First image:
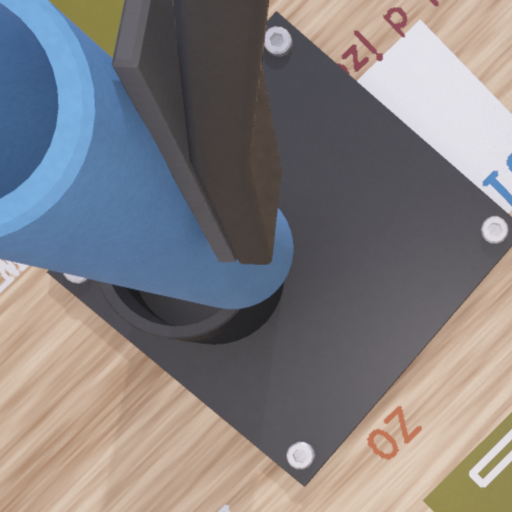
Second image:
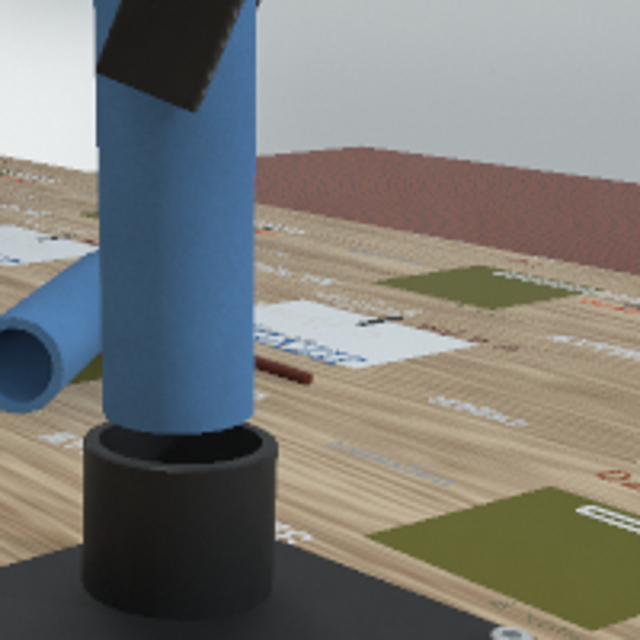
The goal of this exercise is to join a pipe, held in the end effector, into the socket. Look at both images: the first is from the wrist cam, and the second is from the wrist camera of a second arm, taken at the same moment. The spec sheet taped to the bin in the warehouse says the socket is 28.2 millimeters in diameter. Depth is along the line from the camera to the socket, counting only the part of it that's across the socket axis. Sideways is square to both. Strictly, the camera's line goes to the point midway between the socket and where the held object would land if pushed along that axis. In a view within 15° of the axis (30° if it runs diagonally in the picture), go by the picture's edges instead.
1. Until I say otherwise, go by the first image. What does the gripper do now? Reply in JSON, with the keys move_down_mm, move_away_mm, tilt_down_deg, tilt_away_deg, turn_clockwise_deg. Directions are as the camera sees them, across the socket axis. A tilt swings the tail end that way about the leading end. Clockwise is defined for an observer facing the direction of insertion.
{"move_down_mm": 7.0, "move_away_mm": 11.9, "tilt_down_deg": -1, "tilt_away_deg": 2, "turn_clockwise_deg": 0}
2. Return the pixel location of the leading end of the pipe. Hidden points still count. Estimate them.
(230, 247)
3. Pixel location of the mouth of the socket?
(175, 258)
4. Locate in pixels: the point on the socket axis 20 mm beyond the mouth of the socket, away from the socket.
(137, 242)
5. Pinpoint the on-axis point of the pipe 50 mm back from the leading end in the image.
(139, 200)
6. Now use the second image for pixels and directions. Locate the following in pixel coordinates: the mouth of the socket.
(180, 439)
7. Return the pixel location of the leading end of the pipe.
(178, 410)
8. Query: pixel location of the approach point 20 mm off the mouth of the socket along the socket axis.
(182, 326)
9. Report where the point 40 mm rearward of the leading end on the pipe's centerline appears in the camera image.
(175, 165)
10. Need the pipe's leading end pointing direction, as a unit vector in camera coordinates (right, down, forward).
[0.04, 0.96, 0.28]
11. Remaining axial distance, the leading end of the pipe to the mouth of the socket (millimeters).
9.1 mm
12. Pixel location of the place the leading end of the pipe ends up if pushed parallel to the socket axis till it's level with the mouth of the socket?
(176, 463)
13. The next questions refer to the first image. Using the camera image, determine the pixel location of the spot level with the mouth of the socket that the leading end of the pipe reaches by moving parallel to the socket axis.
(242, 254)
